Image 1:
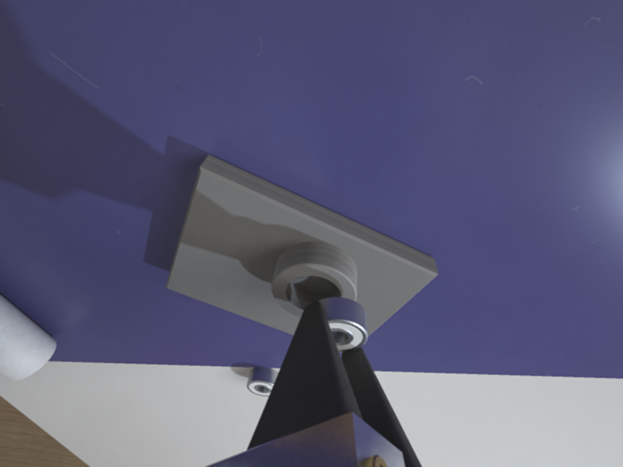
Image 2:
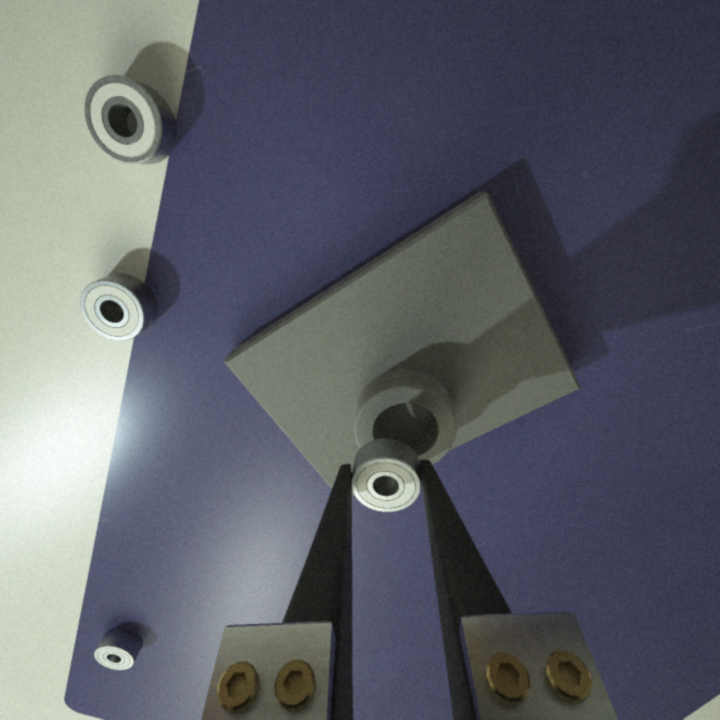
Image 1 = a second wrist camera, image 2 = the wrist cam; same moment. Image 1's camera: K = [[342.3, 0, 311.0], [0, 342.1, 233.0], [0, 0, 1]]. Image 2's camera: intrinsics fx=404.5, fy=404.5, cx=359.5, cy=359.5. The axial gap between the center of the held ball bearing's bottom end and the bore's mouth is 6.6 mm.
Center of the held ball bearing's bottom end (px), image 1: (337, 314)
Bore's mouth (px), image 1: (313, 294)
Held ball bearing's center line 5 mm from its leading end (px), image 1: (337, 327)
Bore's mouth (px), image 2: (405, 431)
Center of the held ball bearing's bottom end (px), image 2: (386, 465)
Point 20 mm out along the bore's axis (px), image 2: (410, 478)
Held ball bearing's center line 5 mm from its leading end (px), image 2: (386, 477)
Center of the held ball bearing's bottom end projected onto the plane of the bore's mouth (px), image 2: (386, 451)
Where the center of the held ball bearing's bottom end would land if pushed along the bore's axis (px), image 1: (338, 298)

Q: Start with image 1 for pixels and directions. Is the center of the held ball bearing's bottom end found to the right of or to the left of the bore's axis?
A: Right

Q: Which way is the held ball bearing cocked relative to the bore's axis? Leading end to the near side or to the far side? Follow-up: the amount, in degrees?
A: Near side, 2°

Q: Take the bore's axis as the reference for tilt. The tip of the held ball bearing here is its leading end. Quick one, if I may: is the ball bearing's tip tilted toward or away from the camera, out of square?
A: Toward

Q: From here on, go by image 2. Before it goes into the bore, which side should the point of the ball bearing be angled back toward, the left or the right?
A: It should be angled back toward the left.

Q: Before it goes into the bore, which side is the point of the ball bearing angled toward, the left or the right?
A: It's angled toward the right.
